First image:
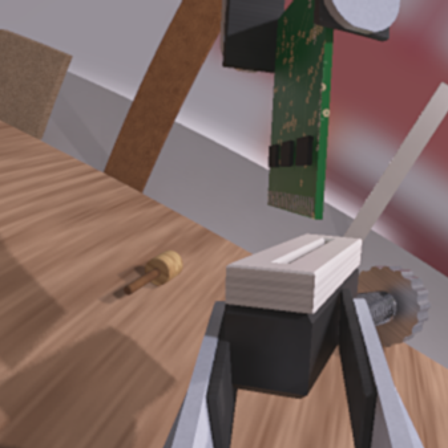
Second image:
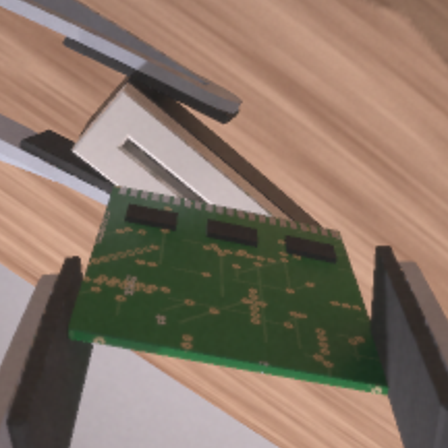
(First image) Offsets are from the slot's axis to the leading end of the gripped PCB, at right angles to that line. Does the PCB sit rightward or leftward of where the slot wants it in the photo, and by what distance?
Leftward, 5 mm
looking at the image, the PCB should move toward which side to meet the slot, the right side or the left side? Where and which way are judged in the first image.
the right side
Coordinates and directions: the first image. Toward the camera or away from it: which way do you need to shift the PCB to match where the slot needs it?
Toward
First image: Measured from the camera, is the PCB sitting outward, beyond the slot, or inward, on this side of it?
Outward
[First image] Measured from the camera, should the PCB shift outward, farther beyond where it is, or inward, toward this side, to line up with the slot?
Inward
